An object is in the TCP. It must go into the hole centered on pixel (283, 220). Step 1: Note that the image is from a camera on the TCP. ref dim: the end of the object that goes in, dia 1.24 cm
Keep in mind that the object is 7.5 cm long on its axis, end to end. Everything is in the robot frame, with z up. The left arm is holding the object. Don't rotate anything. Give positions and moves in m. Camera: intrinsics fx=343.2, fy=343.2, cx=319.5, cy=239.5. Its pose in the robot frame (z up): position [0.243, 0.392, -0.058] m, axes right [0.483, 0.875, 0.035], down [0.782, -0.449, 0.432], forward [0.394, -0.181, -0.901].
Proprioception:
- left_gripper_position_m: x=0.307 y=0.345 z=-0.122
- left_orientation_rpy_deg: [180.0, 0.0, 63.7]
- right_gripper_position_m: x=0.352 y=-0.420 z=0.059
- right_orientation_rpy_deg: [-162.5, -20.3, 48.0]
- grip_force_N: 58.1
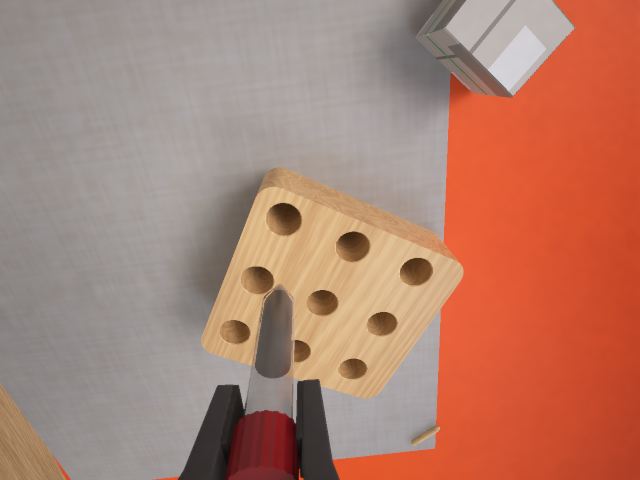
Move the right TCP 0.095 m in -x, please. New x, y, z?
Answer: x=0.257 y=-0.420 z=0.059
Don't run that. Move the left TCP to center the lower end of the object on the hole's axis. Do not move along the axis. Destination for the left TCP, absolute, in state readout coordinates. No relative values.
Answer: x=0.292 y=0.354 z=-0.122
